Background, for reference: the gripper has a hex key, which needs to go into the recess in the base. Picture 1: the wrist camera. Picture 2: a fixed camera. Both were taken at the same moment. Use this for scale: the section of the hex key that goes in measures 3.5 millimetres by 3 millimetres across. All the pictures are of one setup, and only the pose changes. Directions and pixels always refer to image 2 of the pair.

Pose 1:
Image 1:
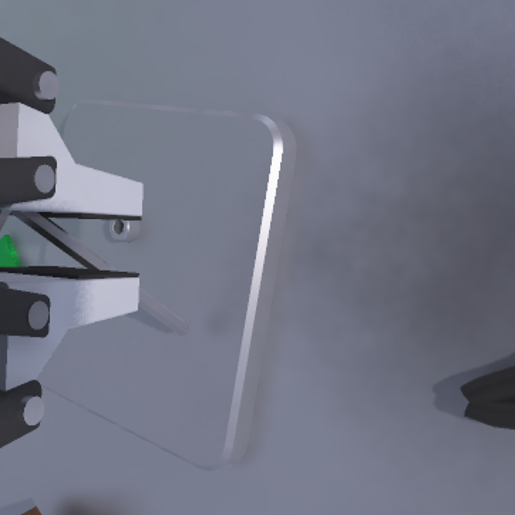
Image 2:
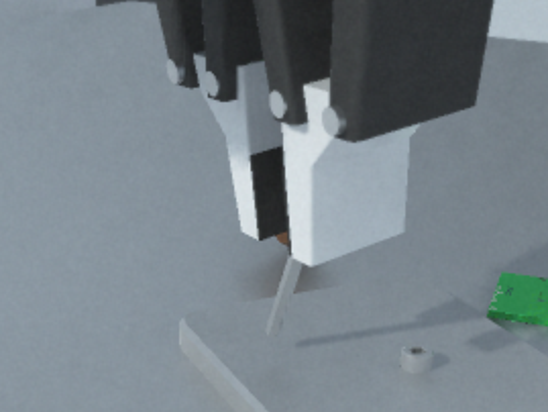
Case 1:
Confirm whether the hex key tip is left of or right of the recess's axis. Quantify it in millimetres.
35 mm left
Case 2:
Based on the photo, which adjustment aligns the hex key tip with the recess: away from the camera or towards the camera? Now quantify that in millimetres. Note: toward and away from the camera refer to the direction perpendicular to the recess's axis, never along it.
2 mm towards
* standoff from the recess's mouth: 1 mm

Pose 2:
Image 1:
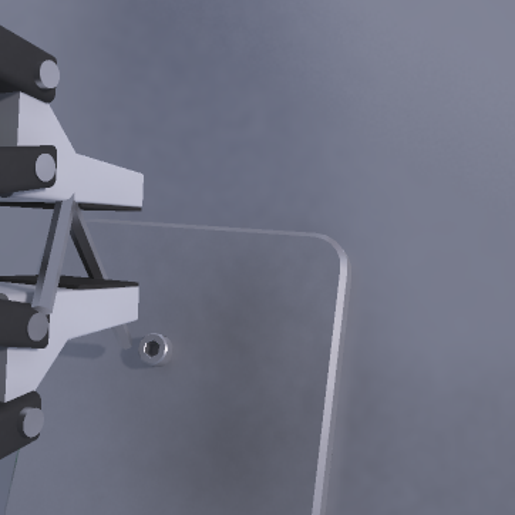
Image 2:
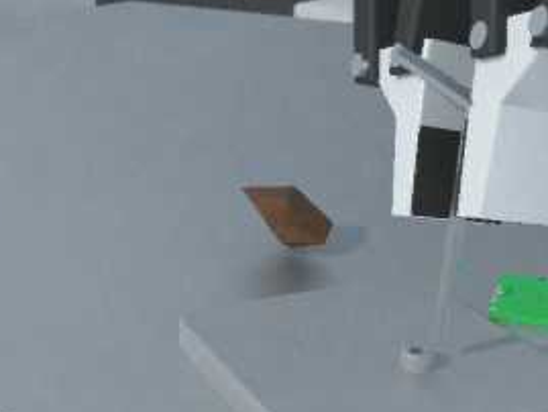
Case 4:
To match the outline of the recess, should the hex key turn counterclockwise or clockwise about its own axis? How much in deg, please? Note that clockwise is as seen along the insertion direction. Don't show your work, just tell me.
8° clockwise
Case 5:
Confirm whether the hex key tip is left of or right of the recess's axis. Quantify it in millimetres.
5 mm right
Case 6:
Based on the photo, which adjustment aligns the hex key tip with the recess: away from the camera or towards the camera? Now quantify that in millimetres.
3 mm towards
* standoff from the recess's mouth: 2 mm

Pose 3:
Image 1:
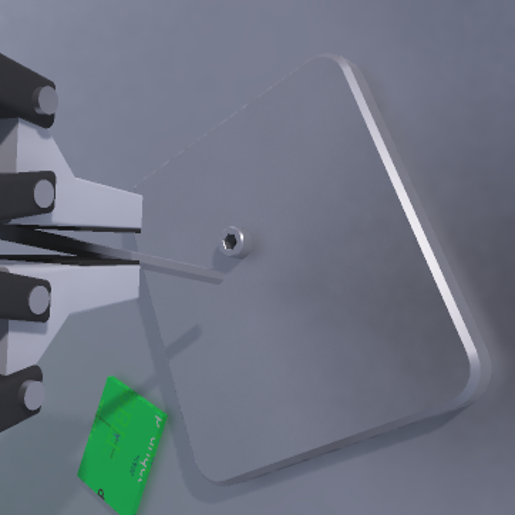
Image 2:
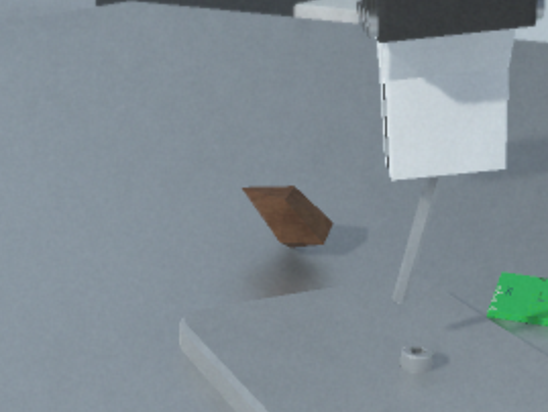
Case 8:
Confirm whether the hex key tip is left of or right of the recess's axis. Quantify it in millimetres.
6 mm left
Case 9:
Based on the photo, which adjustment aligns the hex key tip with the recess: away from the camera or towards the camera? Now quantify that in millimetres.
8 mm towards
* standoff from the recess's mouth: 8 mm

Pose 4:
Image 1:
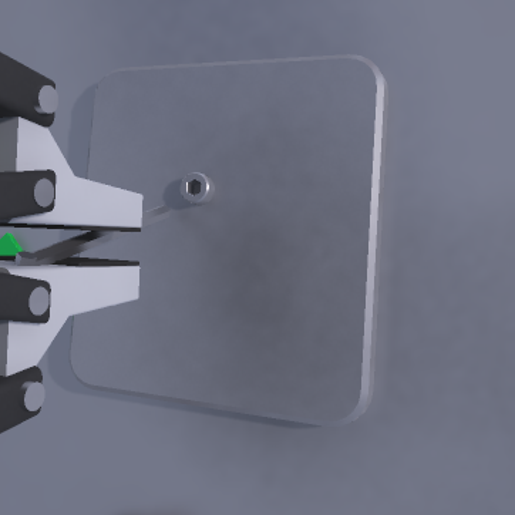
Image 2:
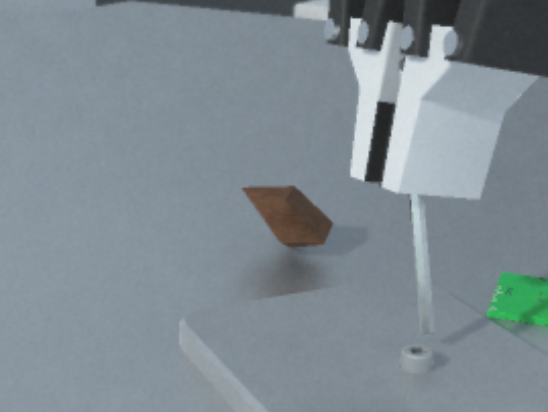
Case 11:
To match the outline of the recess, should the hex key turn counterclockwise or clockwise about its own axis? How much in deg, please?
18° counterclockwise
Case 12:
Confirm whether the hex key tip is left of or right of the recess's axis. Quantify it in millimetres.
2 mm right
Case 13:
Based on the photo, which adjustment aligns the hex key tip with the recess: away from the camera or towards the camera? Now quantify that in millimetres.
9 mm towards
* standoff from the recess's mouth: 1 mm

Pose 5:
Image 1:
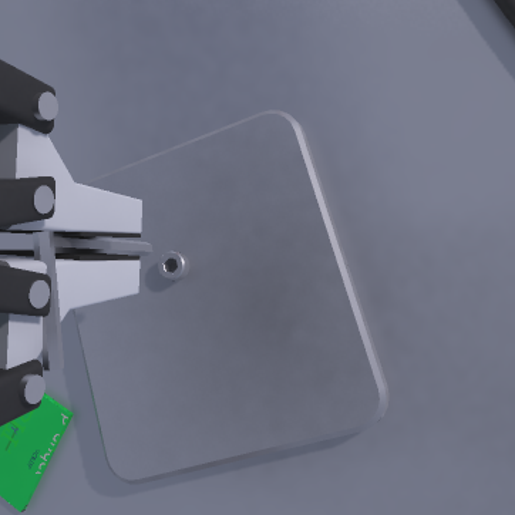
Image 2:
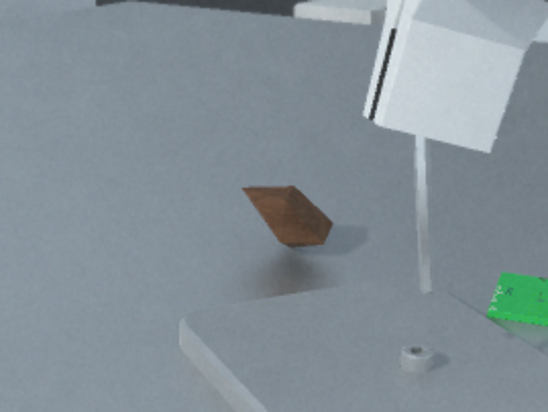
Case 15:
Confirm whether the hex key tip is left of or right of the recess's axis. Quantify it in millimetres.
1 mm right
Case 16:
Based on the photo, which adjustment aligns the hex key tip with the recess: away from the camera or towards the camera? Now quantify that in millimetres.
3 mm away
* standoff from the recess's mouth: 16 mm
